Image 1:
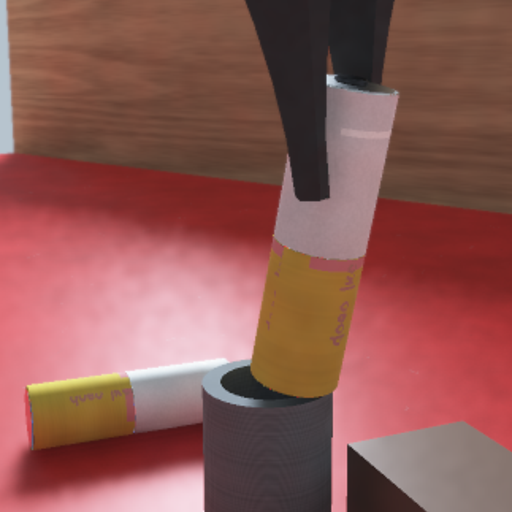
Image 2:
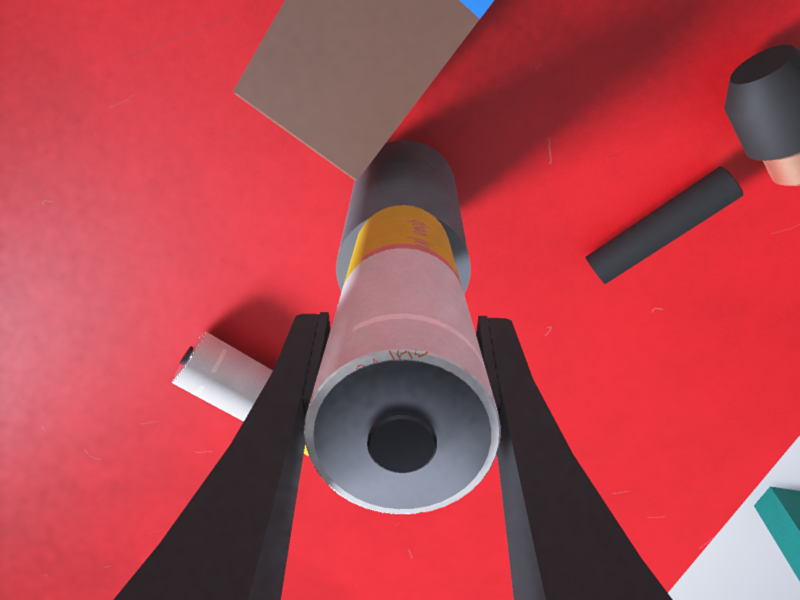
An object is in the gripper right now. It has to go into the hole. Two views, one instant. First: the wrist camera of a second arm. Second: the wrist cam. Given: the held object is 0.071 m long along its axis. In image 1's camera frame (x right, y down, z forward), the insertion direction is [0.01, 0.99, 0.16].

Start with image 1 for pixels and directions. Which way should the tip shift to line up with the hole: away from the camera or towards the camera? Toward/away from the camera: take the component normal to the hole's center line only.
Away

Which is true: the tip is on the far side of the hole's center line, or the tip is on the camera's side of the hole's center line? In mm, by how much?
Camera's side, 3.1 mm

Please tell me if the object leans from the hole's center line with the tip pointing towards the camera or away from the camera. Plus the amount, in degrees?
Away, 6°

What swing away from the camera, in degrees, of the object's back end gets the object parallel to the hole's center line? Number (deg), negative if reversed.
6

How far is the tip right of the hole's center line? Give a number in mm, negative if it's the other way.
6.2

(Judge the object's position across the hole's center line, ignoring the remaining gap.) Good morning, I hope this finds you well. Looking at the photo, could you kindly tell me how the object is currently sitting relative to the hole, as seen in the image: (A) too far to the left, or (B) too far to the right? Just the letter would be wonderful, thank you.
B

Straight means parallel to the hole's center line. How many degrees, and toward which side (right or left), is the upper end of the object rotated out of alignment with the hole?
10° to the right

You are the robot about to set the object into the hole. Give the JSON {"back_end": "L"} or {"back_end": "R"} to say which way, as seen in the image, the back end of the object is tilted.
{"back_end": "R"}
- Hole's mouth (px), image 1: (267, 381)
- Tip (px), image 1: (293, 375)
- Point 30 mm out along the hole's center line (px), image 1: (267, 259)
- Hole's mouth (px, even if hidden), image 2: (403, 272)
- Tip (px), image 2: (402, 251)
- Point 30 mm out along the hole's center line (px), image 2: (401, 352)
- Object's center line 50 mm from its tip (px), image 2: (402, 353)
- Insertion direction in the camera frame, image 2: [0.03, -0.55, 0.84]
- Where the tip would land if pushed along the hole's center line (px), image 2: (402, 246)
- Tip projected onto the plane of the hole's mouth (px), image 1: (293, 386)
